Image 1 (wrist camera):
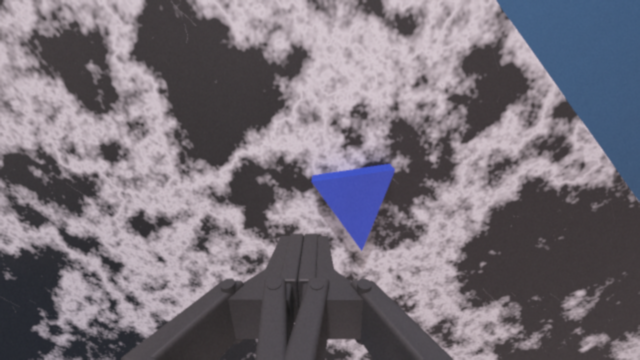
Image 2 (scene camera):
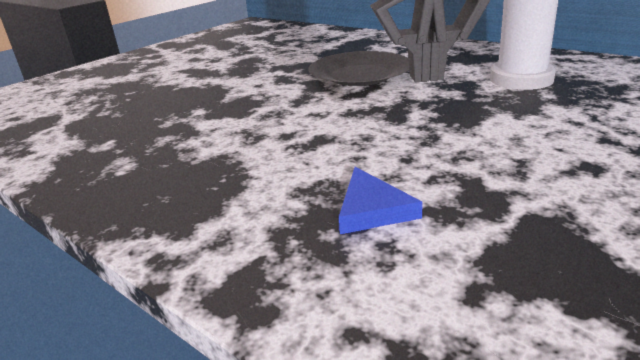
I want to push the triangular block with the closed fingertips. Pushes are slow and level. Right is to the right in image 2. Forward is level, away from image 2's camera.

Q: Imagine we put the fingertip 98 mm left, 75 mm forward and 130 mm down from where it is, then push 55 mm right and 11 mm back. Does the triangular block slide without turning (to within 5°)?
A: No.
